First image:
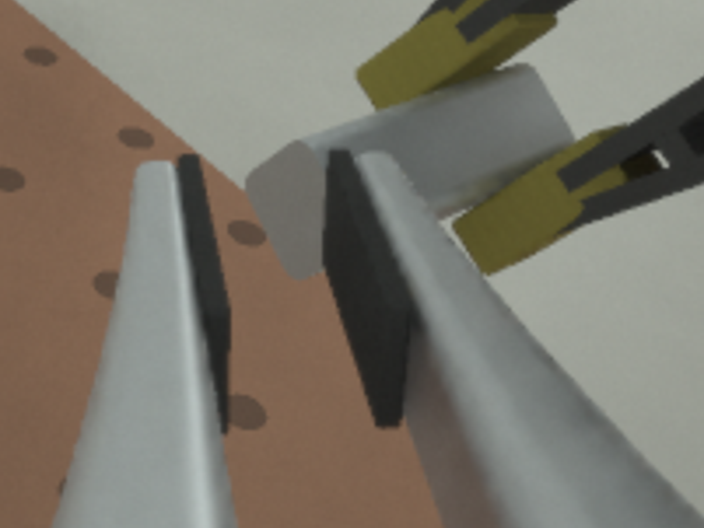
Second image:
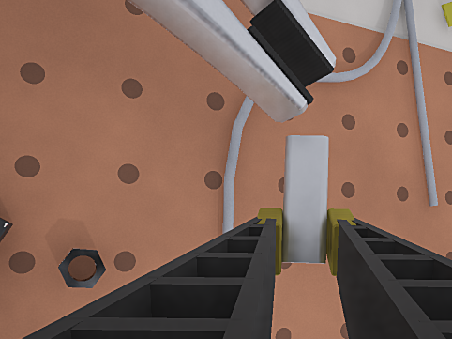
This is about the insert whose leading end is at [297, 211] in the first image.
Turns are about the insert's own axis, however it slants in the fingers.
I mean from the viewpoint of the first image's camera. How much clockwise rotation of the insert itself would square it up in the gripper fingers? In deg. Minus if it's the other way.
-5
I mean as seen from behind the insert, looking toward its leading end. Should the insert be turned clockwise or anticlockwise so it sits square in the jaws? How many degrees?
Clockwise, 5°
